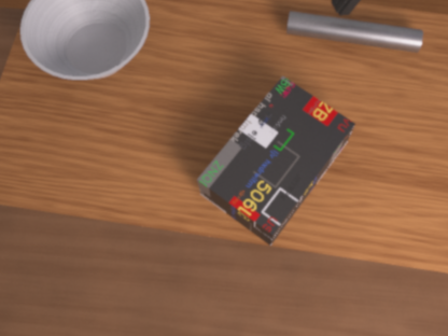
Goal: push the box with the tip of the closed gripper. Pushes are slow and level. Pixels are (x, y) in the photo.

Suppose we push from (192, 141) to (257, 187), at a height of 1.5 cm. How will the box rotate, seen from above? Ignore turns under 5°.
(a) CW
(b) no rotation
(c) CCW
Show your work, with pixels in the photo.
In the photo, it goes mostly right.
The center of mass is at (276, 159).
The push's line passes below the center of mass.
Pushing right, below the center of mass, turns it counterclockwise.
Answer: c
